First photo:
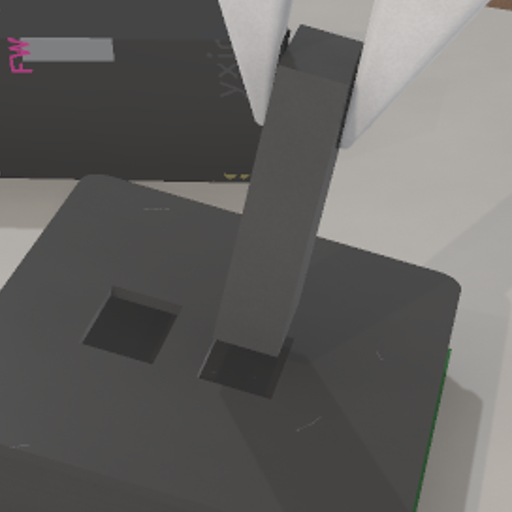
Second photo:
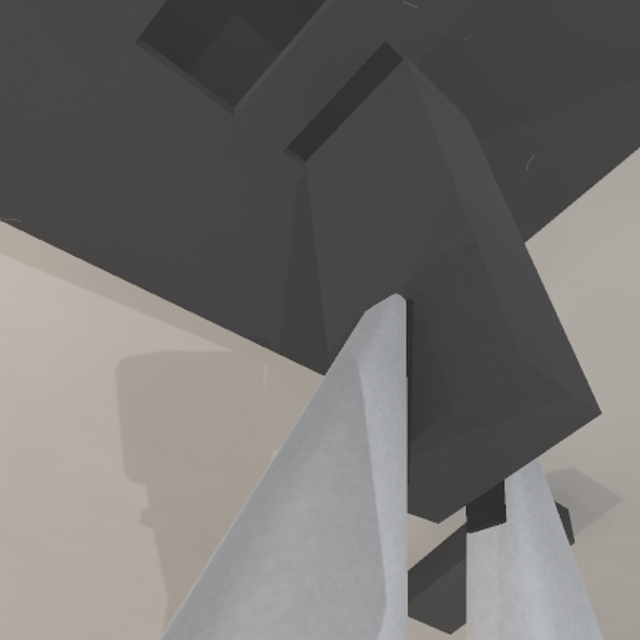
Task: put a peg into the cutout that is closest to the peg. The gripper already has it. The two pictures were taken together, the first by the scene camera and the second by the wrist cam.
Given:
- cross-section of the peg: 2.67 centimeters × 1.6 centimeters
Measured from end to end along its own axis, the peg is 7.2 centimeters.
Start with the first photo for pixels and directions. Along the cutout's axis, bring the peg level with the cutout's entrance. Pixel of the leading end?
(249, 350)

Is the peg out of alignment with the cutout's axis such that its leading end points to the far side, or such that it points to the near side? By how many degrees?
0°

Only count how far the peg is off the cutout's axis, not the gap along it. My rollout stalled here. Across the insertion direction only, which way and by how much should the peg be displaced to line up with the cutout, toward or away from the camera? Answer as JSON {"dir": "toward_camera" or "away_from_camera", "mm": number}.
{"dir": "toward_camera", "mm": 3.5}

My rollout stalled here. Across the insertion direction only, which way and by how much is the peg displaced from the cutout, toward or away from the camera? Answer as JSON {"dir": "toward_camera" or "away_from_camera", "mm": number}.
{"dir": "away_from_camera", "mm": 3.5}

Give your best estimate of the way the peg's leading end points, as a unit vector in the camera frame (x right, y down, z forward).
[-0.23, 0.85, 0.46]

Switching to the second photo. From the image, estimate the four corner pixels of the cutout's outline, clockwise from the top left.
(385, 41), (453, 108), (354, 204), (282, 151)

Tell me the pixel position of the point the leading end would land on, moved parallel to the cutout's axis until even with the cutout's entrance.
(380, 116)

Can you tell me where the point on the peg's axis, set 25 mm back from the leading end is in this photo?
(408, 217)

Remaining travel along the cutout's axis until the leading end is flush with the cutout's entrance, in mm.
8.7 mm

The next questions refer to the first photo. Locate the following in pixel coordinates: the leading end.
(256, 320)

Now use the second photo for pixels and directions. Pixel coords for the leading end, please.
(386, 139)

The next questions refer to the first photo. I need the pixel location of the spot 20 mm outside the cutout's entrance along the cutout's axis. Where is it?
(264, 288)

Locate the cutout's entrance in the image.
(246, 357)

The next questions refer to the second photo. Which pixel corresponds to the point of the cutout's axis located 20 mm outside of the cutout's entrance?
(382, 185)

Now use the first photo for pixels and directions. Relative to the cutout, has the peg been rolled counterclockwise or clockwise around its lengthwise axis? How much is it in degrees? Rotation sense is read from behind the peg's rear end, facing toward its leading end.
0°

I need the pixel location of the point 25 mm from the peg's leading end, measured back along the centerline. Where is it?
(278, 232)

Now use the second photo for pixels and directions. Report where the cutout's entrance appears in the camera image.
(368, 129)
